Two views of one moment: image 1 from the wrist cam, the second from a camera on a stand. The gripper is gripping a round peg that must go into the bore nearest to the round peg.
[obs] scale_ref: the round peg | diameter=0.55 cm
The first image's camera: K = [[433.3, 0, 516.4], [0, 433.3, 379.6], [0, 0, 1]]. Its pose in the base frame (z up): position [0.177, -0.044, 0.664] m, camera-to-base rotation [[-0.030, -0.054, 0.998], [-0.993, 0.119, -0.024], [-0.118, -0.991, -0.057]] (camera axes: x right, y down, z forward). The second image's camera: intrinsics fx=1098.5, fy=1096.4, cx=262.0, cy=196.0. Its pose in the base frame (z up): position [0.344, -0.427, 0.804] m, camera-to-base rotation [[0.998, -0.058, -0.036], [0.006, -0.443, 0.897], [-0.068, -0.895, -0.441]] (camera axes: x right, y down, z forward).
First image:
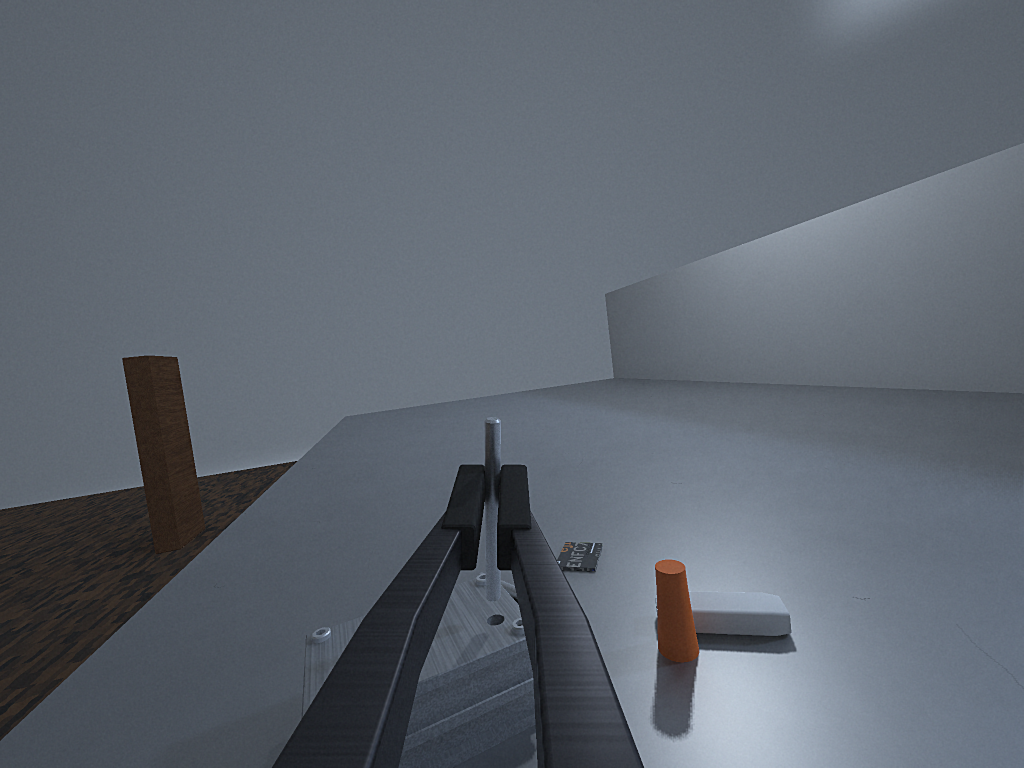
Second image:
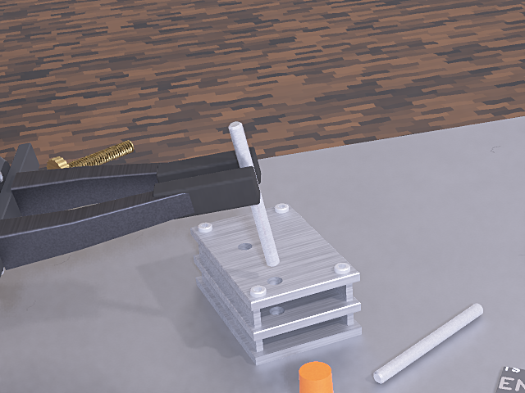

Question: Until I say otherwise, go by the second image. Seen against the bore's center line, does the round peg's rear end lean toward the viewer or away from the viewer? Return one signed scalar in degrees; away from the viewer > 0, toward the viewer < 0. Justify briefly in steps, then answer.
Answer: If it were straight, the round peg would be seen about 60° from end-on
It's seen about 54° from end-on
Its rear end leans 60 - 54 = 6° toward the viewer, so its lower end points away from the viewer
So: -6
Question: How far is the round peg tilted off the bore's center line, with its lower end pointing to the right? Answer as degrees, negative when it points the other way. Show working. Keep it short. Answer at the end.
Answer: Lower end at (273, 263)
50 mm back along its center line: (245, 164)
If it were straight, that would be at (265, 154)
The difference has a component of 20.2 px to the left
At about 2.54 px/mm, that's 20.2 / 2.54 = 8.0 mm
Its rear end leans asin(8.0 / 50) = 9° that way, so its lower end points to the right
So: 9
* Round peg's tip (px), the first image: (492, 598)
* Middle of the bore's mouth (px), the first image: (495, 619)
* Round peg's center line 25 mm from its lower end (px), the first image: (492, 536)
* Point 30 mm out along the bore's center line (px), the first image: (485, 540)
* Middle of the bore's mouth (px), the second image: (274, 280)
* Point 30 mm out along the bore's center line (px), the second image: (270, 217)
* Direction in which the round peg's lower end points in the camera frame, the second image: [0.22, 0.81, 0.54]
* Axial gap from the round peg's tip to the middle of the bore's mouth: 8.3 mm
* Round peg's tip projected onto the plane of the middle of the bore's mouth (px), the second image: (274, 280)
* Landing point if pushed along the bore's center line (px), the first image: (495, 619)
